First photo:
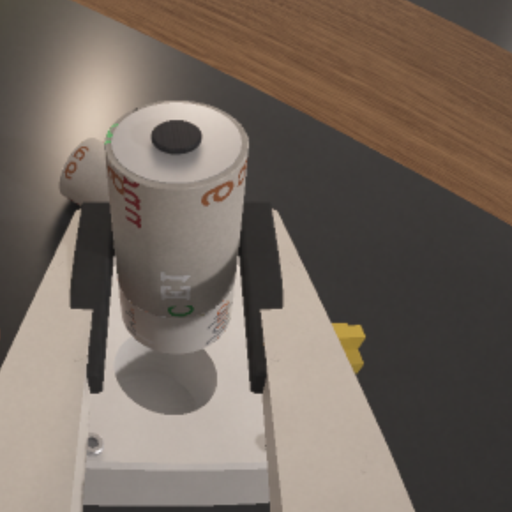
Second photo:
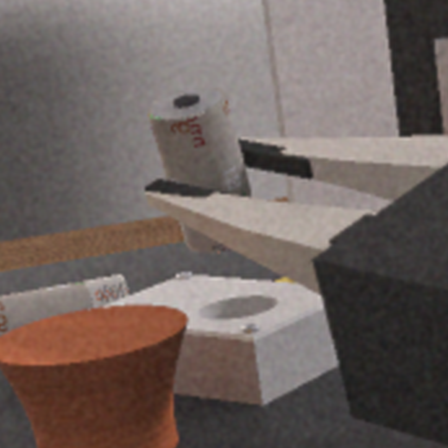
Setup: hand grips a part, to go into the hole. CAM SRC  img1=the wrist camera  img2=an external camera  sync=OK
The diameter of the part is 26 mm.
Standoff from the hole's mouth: 27.6 mm
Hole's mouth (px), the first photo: (166, 370)
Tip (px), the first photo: (176, 308)
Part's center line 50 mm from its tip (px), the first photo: (176, 139)
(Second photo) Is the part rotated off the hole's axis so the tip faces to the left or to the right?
Right
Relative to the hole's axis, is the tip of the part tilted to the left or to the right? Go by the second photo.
Right
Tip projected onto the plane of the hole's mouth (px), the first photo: (152, 375)
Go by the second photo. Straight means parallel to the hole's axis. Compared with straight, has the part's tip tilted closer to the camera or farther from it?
Farther from the camera.
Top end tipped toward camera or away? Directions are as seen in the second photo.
toward
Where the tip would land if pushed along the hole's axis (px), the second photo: (234, 311)
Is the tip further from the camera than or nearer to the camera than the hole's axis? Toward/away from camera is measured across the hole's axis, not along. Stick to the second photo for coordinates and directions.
Nearer
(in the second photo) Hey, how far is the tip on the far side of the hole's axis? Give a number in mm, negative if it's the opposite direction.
-4.2
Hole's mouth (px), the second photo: (238, 307)
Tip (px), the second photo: (223, 234)
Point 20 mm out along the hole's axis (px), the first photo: (184, 323)
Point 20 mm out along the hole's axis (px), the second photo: (230, 252)
